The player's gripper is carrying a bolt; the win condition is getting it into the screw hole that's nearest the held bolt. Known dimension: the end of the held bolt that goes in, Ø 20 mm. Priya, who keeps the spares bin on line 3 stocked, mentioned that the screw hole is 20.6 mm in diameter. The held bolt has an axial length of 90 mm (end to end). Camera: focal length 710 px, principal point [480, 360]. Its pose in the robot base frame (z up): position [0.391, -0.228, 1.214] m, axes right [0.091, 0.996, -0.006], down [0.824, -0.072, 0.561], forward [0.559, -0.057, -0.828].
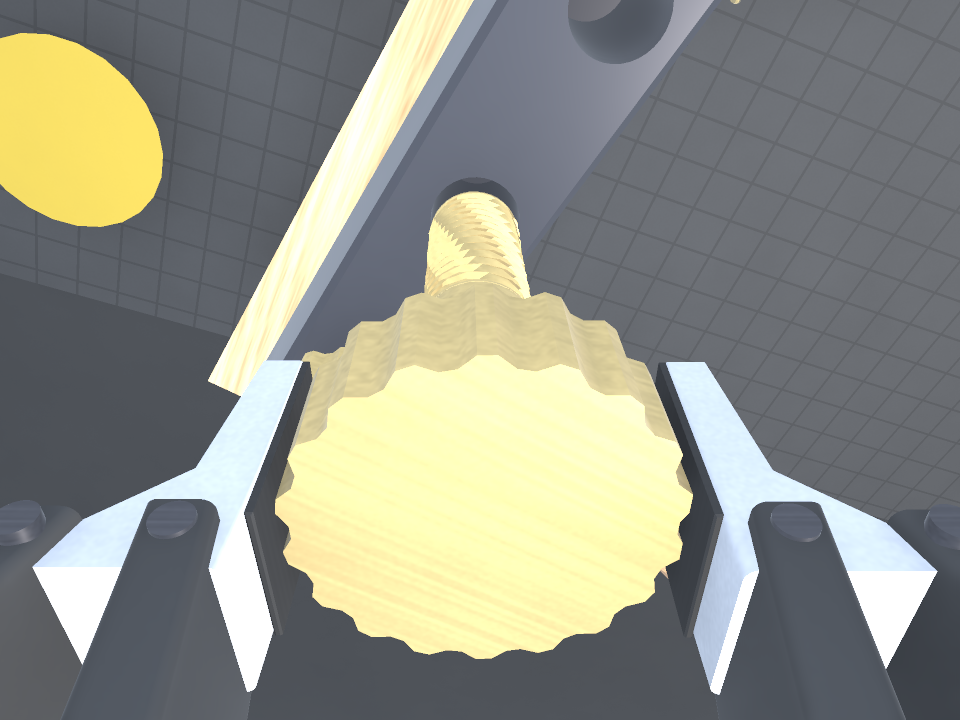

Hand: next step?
It's lined up and straight, so push it straight in.
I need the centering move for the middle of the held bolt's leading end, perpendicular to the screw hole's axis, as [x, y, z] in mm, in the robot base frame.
[0.2, 0.2, 0.0]
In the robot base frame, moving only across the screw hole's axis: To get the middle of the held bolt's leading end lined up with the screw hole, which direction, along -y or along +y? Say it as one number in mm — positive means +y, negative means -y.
0.2
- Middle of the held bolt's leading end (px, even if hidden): [474, 232]
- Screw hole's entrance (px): [475, 220]
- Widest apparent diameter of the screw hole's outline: 89 px
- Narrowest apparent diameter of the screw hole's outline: 83 px
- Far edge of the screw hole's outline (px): [473, 260]
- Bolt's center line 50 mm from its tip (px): [478, 349]
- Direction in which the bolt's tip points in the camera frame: [-0.02, -0.54, 0.84]
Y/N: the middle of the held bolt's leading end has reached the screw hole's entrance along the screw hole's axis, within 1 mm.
No
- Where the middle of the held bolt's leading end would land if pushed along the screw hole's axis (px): [474, 219]
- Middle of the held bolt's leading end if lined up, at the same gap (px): [474, 233]
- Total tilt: 2 deg
